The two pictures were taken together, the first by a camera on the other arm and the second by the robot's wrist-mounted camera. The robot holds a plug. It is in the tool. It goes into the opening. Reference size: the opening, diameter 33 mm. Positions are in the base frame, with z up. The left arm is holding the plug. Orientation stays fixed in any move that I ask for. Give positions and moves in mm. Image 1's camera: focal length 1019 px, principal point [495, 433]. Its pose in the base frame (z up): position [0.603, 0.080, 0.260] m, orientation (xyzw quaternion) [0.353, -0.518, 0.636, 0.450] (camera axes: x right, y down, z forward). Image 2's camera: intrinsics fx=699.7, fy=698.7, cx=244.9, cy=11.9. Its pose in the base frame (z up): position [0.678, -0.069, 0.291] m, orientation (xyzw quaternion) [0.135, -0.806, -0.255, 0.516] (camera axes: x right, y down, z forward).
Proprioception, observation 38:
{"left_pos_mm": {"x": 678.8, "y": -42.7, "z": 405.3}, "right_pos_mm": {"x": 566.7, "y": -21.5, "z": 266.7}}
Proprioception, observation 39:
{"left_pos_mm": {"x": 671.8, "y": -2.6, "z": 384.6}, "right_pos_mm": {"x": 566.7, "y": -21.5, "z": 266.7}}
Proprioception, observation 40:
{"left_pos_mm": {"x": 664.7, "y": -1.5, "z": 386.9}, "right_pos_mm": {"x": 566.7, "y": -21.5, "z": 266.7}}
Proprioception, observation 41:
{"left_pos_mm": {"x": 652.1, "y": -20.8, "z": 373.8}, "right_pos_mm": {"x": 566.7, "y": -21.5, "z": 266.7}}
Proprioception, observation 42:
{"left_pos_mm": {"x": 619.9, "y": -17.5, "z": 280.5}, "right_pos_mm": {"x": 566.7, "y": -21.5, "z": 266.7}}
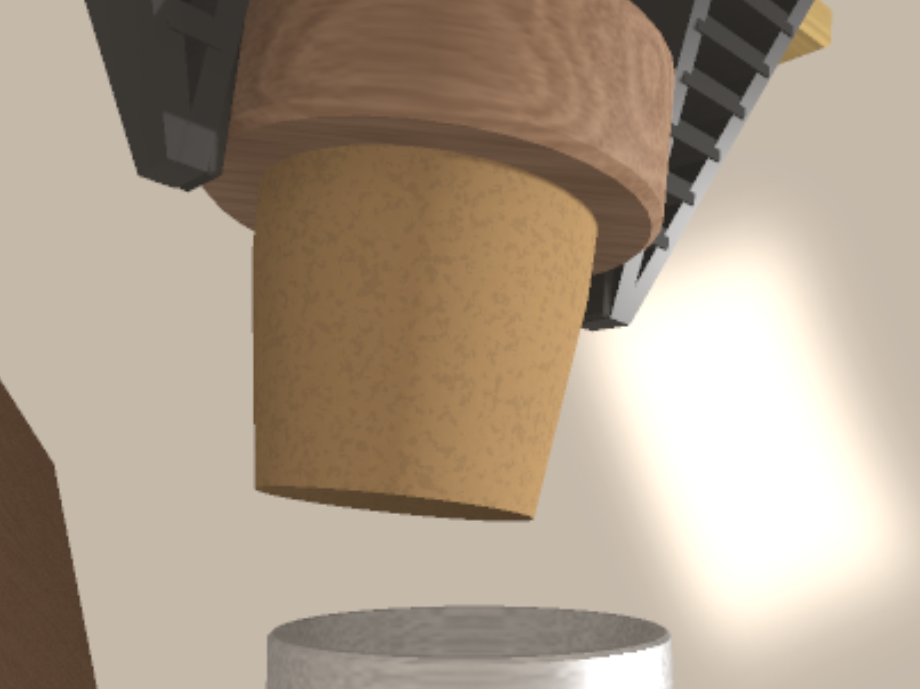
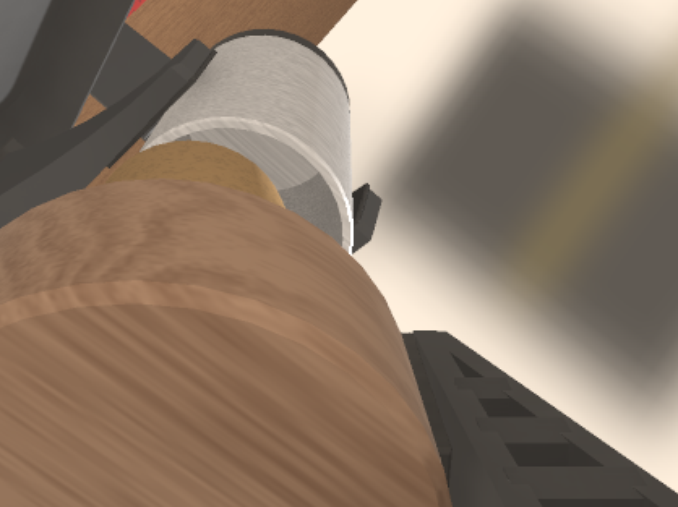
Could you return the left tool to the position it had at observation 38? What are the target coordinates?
{"x": 678.8, "y": -42.7, "z": 405.3}
